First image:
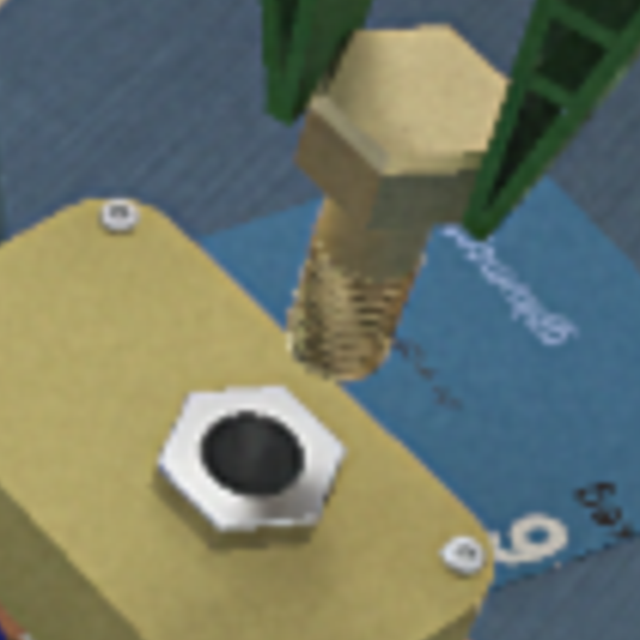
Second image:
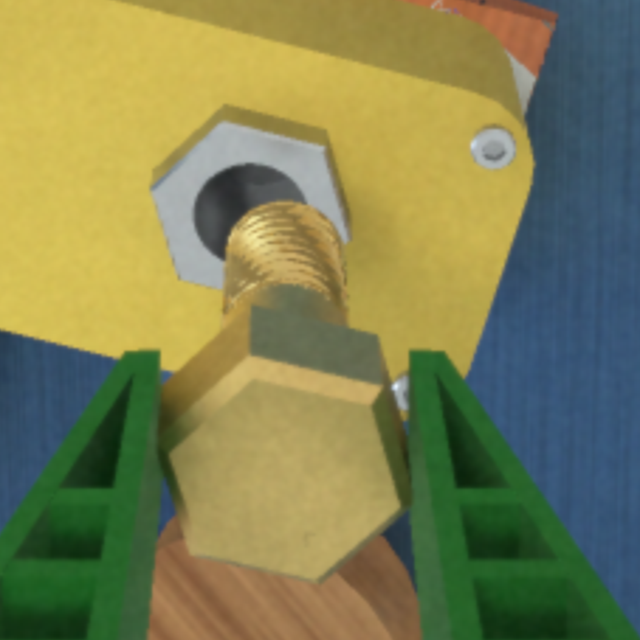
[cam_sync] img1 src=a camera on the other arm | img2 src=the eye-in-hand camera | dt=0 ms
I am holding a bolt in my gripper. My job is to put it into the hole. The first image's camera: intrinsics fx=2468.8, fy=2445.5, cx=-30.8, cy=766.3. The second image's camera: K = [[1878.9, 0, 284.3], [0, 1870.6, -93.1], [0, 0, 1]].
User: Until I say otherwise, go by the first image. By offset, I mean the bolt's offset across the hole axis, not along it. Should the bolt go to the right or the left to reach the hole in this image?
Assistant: The left

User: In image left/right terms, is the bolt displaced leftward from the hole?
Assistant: No

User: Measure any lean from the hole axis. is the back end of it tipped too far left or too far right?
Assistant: right

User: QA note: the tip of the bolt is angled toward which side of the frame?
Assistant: Left

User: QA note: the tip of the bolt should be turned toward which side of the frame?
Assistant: Right

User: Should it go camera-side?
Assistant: Yes.
